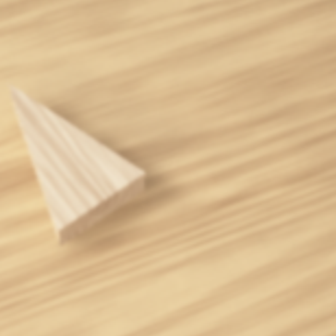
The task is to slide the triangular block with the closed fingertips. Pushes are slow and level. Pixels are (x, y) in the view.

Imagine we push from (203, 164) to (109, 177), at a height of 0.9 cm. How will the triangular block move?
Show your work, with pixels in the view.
In the view, it goes mostly left.
The center of mass is at (70, 169).
The push's line passes below the center of mass.
Pushing left, below the center of mass, turns it clockwise.
Answer: It slides, and turns clockwise by about 25° (seen from above).
